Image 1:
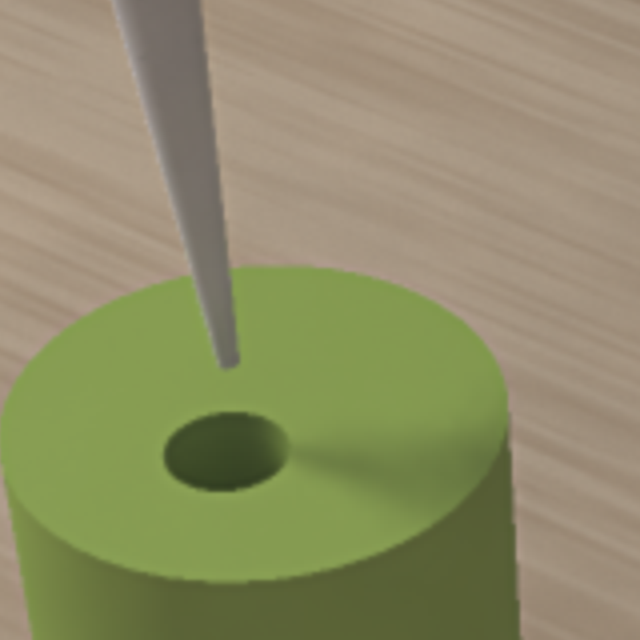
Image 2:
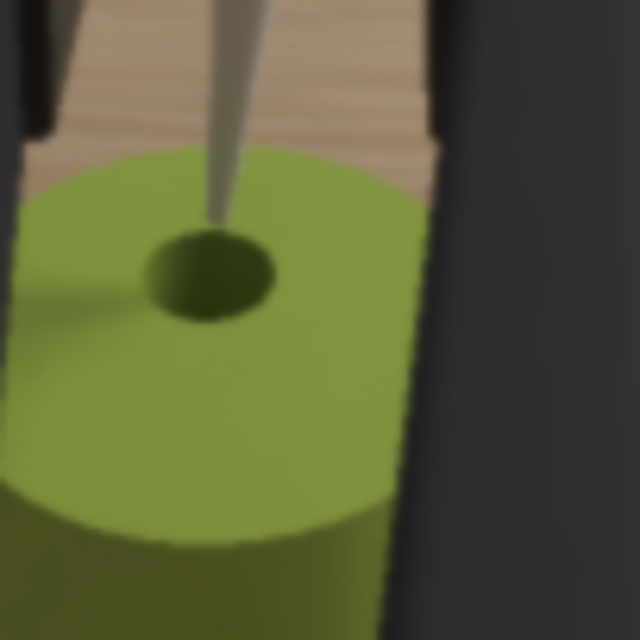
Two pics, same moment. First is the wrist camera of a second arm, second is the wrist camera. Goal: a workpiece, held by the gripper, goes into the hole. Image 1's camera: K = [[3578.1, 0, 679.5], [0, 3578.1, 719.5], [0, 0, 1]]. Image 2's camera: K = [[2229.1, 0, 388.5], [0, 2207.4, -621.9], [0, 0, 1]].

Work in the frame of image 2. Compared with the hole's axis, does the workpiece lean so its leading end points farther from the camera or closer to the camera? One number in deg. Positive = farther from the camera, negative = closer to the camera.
0.5

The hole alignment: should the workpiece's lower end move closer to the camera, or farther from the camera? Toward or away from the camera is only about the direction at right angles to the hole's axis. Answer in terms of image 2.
Farther

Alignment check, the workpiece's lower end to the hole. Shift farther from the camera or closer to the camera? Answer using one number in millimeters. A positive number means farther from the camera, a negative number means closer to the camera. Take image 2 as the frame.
2

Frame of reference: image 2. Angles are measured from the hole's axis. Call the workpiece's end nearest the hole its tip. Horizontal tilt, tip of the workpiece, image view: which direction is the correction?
Right

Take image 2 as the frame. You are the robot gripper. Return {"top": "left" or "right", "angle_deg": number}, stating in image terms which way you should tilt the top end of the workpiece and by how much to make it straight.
{"top": "left", "angle_deg": 5.0}
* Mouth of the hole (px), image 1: (227, 451)
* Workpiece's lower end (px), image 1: (228, 362)
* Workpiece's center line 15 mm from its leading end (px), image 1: (197, 203)
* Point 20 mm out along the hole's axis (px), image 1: (202, 250)
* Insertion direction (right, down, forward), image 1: [0.01, 0.73, 0.68]
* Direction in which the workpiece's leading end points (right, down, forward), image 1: [0.08, 0.76, 0.64]
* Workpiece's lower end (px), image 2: (217, 218)
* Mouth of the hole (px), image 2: (208, 275)
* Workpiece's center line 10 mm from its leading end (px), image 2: (230, 107)
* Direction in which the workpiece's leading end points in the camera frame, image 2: [-0.12, 0.94, 0.31]
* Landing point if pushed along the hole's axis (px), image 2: (216, 296)
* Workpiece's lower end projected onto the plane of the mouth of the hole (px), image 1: (237, 433)
